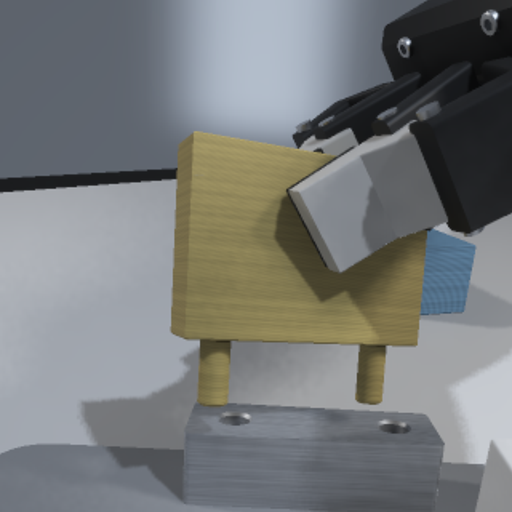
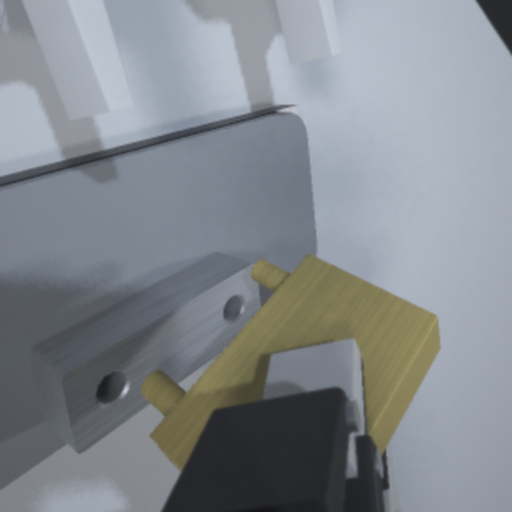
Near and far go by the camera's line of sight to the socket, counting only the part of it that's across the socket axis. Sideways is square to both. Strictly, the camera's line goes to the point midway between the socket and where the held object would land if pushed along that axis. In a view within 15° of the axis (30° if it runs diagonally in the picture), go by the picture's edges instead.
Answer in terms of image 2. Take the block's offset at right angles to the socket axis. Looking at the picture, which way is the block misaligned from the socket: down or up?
Up

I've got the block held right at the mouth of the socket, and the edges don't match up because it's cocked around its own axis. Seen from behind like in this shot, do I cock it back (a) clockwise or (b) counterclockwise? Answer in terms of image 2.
a

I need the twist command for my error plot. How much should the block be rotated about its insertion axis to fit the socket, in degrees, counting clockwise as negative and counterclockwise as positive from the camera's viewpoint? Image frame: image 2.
-21.3°

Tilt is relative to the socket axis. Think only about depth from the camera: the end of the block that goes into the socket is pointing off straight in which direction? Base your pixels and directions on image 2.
Toward the camera

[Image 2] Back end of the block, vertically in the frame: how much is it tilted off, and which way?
6.1°, down
